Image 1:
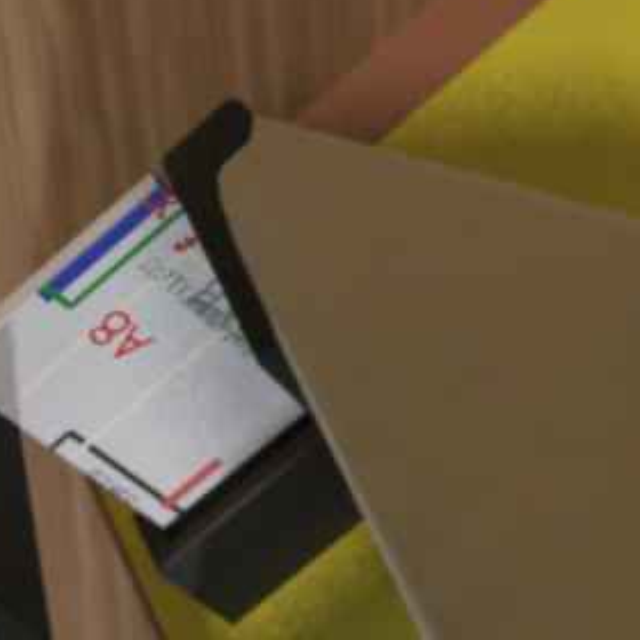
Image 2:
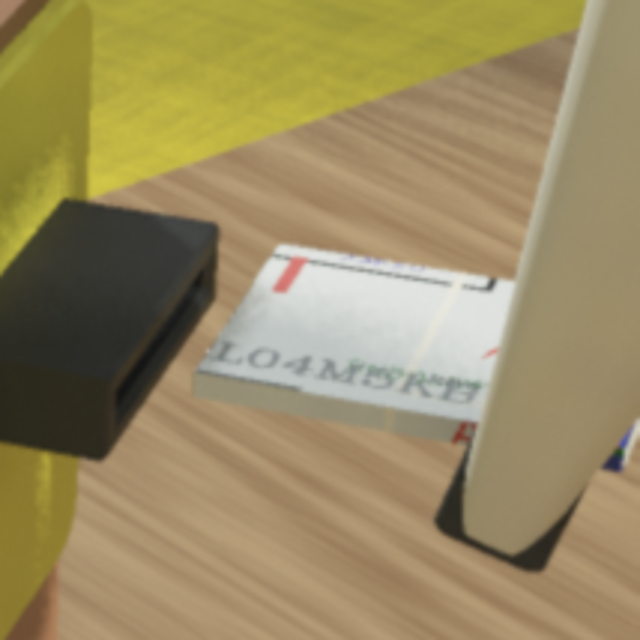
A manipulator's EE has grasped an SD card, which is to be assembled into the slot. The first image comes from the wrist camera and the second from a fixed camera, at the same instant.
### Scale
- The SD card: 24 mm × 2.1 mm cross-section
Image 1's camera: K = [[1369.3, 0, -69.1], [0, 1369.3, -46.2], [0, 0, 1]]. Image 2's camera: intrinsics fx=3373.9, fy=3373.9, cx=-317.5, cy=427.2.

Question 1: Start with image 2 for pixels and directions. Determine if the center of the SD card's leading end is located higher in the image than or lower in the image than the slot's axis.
higher
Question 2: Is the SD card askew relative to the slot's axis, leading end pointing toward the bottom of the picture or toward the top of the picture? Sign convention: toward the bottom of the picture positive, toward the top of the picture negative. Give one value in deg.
0
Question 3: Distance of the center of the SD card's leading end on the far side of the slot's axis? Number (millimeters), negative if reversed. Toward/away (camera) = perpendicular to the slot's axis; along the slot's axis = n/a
-4.1
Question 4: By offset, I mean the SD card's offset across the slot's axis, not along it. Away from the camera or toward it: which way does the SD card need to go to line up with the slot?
away
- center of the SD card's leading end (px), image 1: (256,440)
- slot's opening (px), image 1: (253,451)
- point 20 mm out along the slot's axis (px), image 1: (136,356)
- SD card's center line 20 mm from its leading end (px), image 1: (132,340)
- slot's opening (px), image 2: (165,339)
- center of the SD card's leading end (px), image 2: (236,317)
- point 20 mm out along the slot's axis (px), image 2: (413,383)
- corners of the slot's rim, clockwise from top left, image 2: (211,261), (209,288), (117,421), (118,393)
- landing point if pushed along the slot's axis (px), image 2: (159,304)
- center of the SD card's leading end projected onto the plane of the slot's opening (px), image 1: (291,468)
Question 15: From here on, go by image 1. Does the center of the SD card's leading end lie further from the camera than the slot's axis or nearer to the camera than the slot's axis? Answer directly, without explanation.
nearer
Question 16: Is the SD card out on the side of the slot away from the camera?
No
